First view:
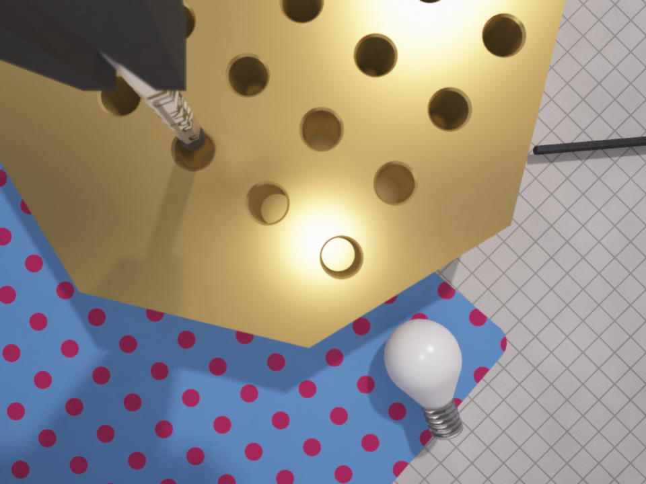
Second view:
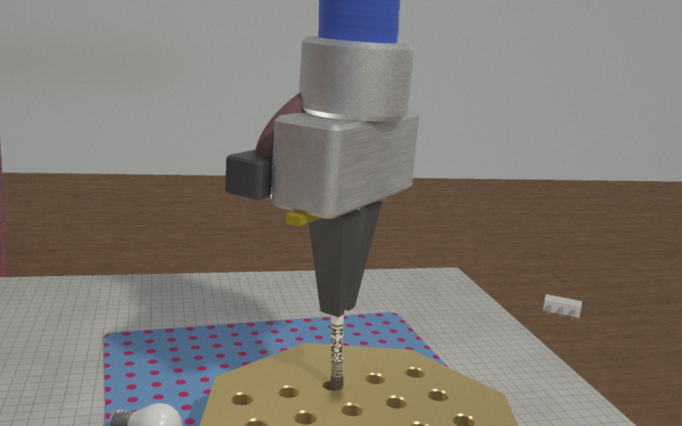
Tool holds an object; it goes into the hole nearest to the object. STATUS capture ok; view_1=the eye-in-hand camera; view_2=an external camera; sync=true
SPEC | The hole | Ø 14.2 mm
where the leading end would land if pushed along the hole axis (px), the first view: (194, 138)
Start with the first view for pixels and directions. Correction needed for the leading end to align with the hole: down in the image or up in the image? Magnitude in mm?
down, 3.6 mm
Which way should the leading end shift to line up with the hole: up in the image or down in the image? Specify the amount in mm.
down, 3.6 mm
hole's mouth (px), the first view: (193, 149)
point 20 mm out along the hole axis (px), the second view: (334, 359)
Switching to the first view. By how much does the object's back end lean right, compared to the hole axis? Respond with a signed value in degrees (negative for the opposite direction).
8
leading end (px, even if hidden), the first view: (193, 138)
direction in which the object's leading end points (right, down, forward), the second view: [0.00, 0.93, 0.38]
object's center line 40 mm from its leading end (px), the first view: (162, 97)
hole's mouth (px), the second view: (332, 384)
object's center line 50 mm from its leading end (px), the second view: (337, 324)
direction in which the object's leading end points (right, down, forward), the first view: [-0.13, 0.00, 0.99]
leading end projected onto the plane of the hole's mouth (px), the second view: (337, 386)
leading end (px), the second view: (337, 385)
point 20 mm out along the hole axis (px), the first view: (171, 133)
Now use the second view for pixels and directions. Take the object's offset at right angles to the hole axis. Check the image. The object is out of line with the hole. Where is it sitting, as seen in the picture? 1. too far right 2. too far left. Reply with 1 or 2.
1
